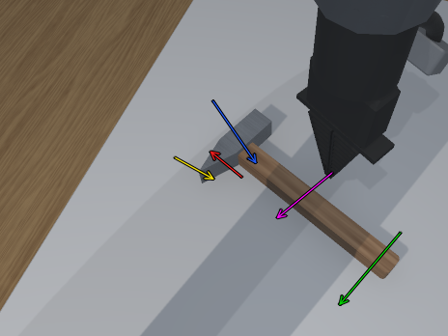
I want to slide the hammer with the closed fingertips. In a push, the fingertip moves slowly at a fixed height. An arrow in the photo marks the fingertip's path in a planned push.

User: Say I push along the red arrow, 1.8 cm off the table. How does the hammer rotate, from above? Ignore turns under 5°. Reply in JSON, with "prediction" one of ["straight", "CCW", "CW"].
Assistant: {"prediction": "CW"}
